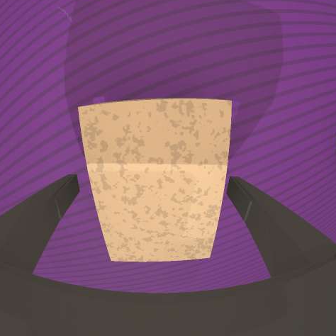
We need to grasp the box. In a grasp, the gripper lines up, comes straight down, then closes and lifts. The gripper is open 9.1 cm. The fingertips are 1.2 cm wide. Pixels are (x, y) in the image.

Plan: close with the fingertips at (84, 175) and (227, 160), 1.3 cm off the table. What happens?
It's held firmly, and lifts cleanly.
